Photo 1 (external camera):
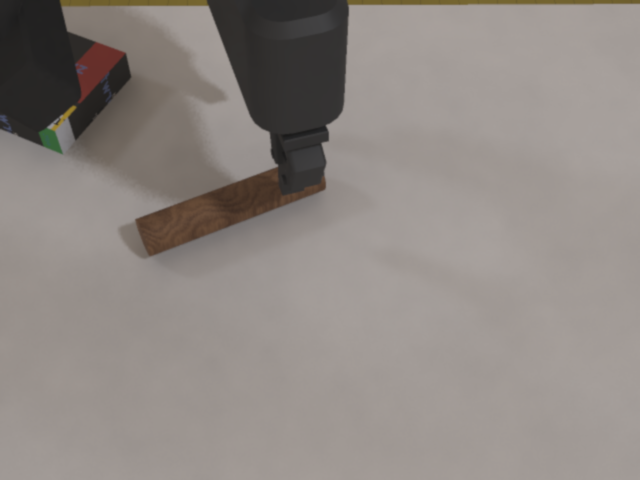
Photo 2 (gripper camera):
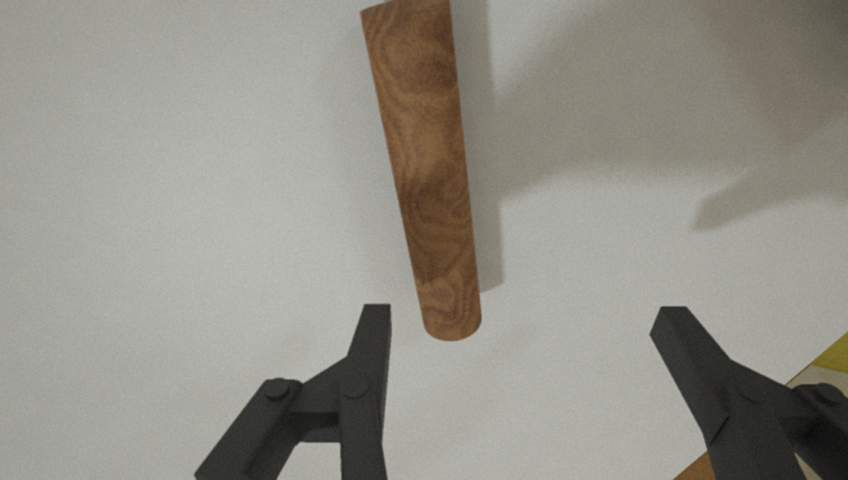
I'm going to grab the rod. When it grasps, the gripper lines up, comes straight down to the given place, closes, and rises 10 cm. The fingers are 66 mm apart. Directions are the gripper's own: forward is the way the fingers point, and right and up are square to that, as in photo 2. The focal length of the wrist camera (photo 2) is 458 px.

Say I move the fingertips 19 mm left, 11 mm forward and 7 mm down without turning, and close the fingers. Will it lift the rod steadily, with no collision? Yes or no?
No
